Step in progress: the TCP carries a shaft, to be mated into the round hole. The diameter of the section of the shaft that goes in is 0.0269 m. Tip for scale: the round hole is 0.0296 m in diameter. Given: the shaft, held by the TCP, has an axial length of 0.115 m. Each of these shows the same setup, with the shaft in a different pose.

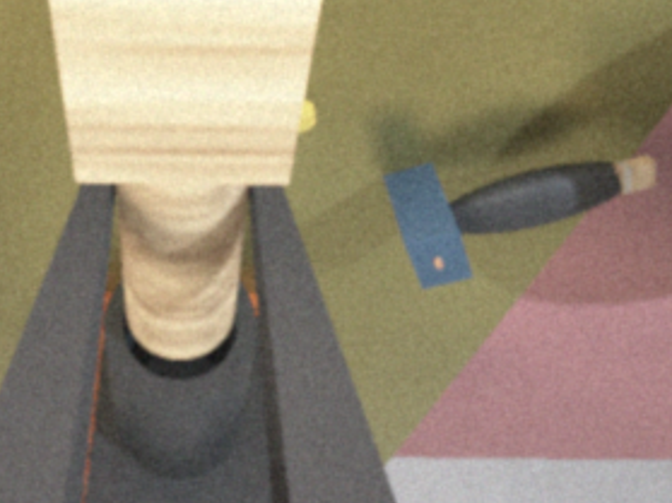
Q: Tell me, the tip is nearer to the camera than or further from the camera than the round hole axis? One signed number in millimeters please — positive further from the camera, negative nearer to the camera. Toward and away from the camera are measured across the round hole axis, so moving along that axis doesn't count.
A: 0
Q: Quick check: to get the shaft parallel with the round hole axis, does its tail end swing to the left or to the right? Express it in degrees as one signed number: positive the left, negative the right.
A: 0
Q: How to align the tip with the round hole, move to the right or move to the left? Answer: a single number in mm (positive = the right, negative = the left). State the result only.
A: 0
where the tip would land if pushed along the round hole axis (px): [180, 320]

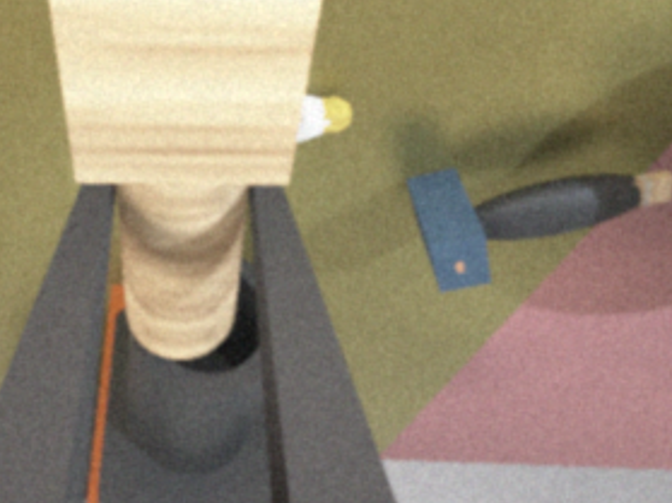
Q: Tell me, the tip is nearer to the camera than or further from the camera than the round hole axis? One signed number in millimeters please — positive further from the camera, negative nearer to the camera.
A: -2
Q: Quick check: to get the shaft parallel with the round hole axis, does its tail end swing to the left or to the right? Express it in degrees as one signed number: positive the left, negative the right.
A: -4
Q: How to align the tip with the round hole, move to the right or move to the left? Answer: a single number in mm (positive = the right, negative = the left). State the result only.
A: 7
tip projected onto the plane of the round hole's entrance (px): [179, 315]
